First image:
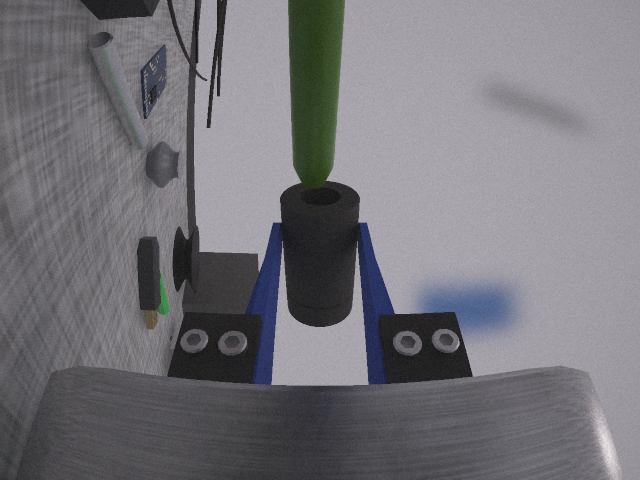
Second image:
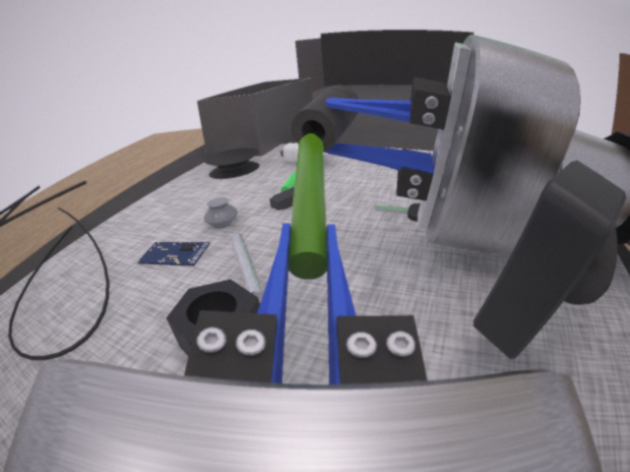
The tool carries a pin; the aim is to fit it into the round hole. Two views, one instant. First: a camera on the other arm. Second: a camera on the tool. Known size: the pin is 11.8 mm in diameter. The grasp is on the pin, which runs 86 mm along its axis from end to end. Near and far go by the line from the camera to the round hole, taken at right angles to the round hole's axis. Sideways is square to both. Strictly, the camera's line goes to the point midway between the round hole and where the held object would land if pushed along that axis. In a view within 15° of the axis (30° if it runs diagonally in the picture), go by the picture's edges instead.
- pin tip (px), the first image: (313, 180)
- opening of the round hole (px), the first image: (319, 196)
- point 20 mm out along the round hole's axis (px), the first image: (319, 133)
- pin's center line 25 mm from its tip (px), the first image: (314, 110)
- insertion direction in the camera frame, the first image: [0.00, 0.84, 0.55]
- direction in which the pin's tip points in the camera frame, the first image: [-0.03, 0.58, 0.81]
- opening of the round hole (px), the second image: (313, 131)
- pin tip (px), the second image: (310, 140)
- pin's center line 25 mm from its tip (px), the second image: (310, 164)
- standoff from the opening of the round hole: 5.7 mm
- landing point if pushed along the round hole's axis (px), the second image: (315, 135)
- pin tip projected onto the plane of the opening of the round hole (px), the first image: (313, 197)
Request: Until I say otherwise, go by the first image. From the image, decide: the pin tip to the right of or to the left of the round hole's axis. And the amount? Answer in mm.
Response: 2.1 mm left
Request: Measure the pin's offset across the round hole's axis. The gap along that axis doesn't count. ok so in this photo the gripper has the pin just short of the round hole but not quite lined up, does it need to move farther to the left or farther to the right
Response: farther to the right
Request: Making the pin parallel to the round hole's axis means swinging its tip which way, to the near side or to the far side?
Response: near side
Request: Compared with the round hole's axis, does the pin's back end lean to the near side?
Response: yes
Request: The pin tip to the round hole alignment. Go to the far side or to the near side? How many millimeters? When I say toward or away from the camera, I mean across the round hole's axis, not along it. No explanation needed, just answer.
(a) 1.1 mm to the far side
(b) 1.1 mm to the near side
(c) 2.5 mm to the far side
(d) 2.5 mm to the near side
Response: a
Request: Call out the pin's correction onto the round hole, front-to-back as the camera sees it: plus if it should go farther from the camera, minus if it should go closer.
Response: +1.1 mm
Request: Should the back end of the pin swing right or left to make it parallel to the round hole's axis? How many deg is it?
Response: 1° left
